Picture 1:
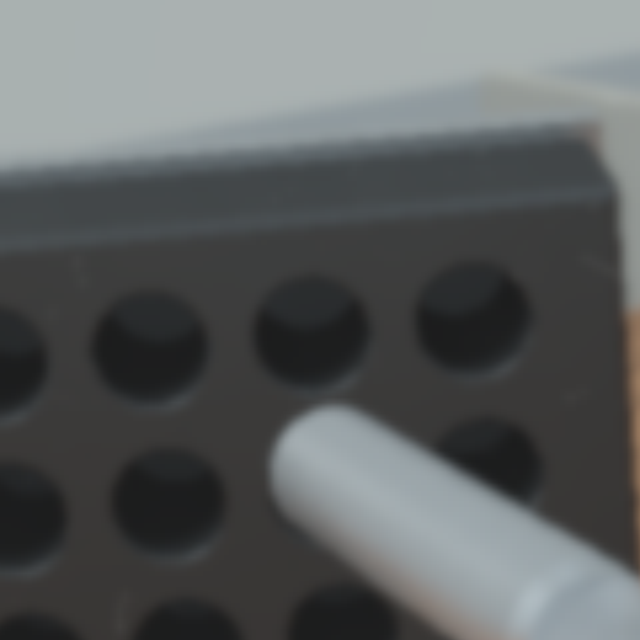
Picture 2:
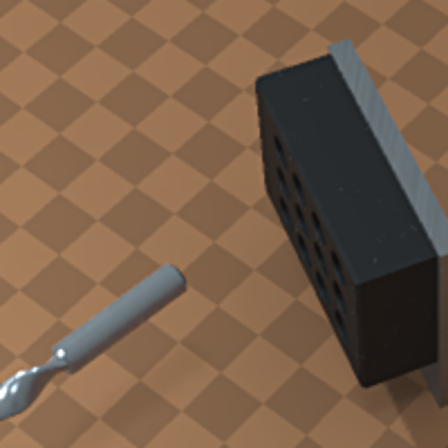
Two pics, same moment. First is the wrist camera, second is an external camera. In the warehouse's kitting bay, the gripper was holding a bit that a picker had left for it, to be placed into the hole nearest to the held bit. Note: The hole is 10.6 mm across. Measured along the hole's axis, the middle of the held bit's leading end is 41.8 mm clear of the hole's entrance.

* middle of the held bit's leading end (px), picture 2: (178, 275)
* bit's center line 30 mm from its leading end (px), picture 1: (504, 585)
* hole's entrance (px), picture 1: (312, 336)
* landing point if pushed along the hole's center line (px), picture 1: (310, 322)
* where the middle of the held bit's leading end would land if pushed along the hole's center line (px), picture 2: (318, 226)

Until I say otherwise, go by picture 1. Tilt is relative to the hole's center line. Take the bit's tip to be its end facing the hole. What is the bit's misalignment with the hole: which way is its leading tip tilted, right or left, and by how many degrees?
Left, 20 degrees

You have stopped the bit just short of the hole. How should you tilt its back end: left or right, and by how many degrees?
Left, 20°
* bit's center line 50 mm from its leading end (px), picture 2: (33, 382)
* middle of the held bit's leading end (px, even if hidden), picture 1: (326, 467)
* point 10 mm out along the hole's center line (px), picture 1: (315, 366)
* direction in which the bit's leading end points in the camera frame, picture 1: [-0.57, -0.14, 0.81]
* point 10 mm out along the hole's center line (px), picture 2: (285, 241)
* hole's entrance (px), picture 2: (318, 229)

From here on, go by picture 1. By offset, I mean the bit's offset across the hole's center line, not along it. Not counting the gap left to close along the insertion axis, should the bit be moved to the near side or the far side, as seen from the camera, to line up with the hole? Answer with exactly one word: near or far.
far

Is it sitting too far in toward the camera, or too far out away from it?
Too far in toward the camera

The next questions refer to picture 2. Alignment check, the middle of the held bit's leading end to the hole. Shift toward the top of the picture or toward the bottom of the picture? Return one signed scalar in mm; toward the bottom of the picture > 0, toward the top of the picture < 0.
0.8
